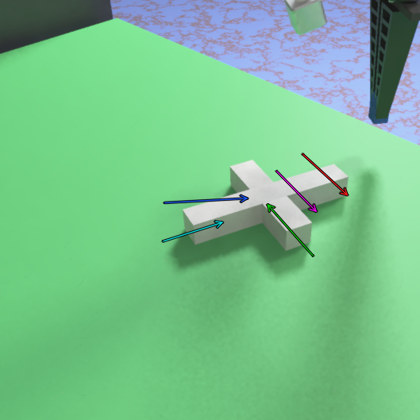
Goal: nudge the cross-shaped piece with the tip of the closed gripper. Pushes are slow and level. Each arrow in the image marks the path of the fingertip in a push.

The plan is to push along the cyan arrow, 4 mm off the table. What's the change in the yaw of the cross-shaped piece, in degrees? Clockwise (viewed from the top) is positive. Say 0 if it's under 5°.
0
